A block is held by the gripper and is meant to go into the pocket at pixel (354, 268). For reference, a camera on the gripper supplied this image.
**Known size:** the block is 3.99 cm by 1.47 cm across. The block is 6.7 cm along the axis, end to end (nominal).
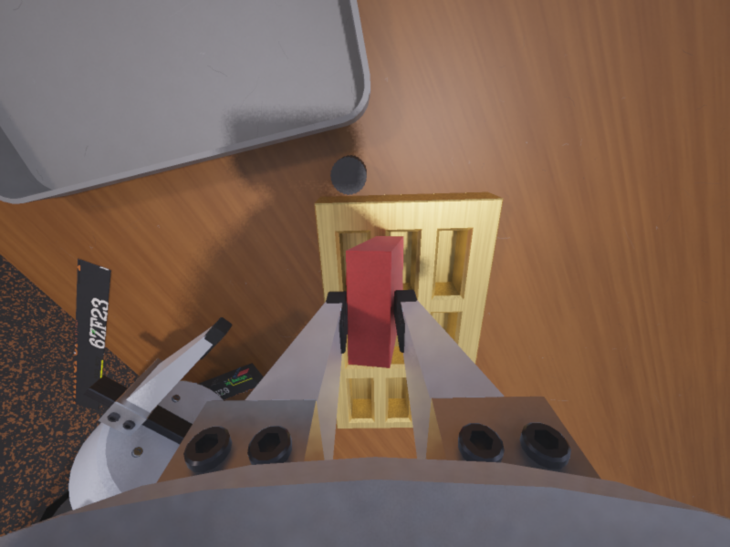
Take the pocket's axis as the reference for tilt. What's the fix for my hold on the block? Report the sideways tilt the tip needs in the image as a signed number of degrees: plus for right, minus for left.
-10°

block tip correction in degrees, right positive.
-10

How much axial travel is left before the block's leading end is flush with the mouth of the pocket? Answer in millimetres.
7.1 mm

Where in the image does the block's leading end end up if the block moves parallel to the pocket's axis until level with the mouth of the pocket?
x=388, y=267

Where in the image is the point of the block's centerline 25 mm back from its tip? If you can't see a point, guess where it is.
x=384, y=282

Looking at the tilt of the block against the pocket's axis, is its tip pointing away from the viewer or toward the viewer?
away

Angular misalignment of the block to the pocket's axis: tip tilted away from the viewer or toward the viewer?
away

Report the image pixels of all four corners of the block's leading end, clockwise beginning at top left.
x=376, y=236, x=403, y=236, x=402, y=307, x=376, y=306

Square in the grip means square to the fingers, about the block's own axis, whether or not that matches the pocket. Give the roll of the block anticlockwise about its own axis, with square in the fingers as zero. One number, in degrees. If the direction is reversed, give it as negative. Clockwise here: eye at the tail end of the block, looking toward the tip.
-1

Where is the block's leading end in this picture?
x=389, y=272

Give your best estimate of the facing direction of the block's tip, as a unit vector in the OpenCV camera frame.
[0.19, -0.20, 0.96]

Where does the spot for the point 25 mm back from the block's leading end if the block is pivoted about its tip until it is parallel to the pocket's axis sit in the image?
x=393, y=294

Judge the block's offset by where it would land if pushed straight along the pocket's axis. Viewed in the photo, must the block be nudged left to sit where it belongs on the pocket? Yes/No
Yes

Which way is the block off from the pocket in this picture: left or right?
right

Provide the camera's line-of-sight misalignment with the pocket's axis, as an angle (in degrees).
24

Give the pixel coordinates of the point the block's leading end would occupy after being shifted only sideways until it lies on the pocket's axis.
x=353, y=273
